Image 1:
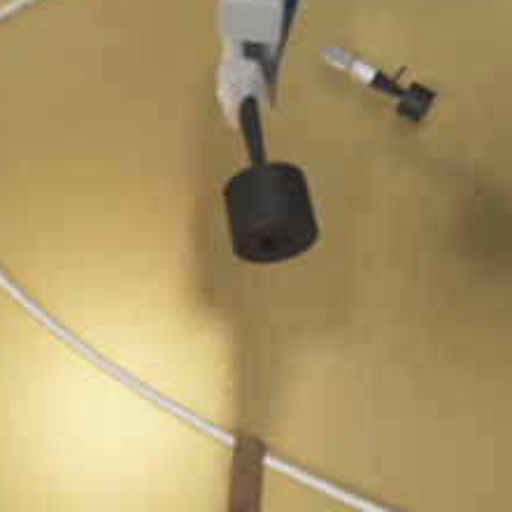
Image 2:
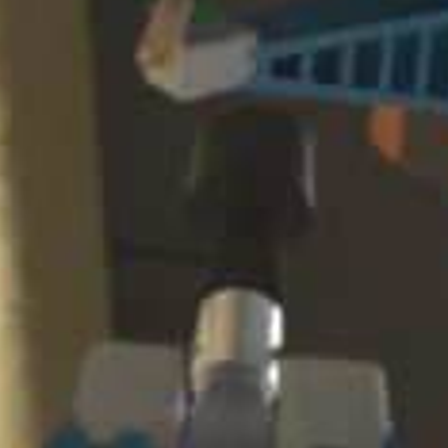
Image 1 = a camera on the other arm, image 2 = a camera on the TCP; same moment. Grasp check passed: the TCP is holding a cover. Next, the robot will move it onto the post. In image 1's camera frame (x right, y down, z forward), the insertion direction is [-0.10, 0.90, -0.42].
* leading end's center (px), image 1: (276, 242)
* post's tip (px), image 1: (250, 438)
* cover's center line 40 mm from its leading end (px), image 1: (238, 67)
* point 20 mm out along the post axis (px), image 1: (259, 336)
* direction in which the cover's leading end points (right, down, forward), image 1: [0.17, 0.90, -0.39]
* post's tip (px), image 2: (156, 59)
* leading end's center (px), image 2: (253, 148)
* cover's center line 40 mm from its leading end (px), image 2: (233, 401)
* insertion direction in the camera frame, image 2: [0.10, -0.34, 0.93]
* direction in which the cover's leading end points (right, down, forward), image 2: [0.09, -0.58, 0.81]
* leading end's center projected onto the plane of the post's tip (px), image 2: (265, 60)
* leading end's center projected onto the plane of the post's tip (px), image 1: (261, 409)

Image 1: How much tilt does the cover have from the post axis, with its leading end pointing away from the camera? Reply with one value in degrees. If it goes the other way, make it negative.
1.2

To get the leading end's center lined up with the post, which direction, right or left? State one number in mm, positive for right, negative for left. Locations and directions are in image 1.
-1.4

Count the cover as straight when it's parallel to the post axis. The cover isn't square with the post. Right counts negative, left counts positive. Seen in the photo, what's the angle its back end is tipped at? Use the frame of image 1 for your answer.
15.3°

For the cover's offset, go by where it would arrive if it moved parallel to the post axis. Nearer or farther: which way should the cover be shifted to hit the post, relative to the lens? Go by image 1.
Farther

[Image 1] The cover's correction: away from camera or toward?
Away from the camera.
